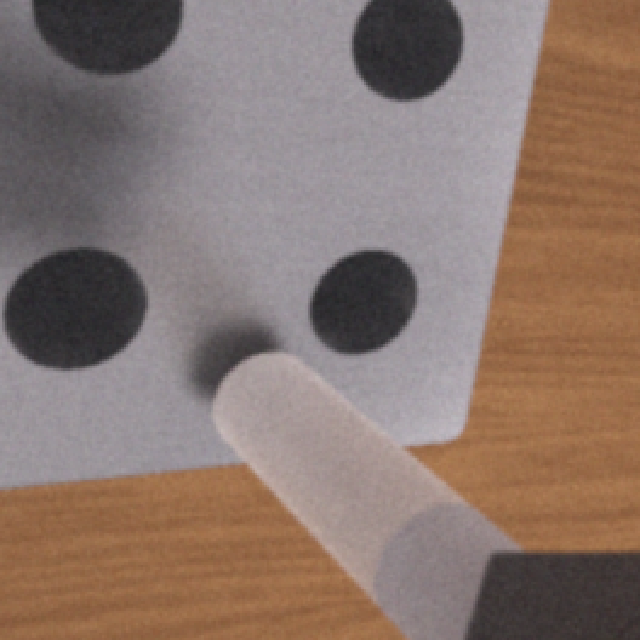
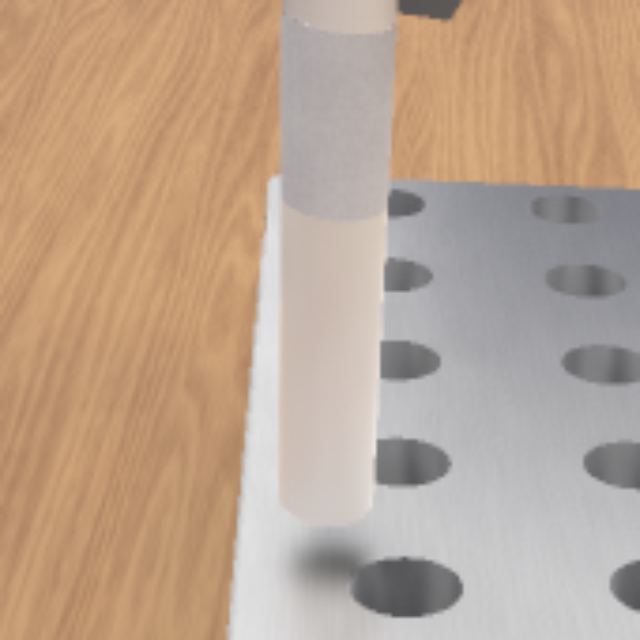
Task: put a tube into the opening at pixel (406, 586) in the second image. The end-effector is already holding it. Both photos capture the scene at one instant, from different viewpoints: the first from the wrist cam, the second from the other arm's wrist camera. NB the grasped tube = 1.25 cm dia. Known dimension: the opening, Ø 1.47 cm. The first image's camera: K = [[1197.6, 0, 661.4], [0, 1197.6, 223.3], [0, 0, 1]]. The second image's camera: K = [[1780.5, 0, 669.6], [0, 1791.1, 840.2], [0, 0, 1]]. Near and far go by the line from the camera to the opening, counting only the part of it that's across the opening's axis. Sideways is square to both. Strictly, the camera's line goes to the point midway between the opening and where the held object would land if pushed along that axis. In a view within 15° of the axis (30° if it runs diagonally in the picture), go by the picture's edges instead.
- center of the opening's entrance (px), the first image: (364,302)
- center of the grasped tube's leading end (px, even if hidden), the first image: (261,397)
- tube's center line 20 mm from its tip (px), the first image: (334,467)
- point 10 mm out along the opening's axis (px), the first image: (397,333)
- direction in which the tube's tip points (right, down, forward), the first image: [-0.64, -0.28, 0.72]
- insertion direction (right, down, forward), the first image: [-0.59, -0.33, 0.74]
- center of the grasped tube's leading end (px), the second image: (325,504)
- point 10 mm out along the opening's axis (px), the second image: (406,518)
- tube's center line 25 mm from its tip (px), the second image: (330,329)
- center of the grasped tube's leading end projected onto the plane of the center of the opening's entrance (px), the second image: (326,533)
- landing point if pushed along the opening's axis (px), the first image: (249,382)
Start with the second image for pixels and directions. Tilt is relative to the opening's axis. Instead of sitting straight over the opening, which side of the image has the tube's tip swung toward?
Left
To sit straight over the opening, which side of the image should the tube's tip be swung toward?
Right
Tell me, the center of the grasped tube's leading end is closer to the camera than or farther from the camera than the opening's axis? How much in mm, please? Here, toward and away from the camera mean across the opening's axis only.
13.5 mm farther
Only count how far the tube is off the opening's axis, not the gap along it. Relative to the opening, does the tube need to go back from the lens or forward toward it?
Forward toward the lens, 13.5 mm.
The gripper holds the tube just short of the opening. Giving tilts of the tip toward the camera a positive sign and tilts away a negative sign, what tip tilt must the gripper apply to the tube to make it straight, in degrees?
+3°
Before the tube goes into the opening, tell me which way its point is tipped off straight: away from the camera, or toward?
Away
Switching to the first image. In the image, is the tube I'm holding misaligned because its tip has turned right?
No
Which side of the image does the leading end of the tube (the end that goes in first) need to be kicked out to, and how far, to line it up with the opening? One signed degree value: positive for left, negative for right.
-4°
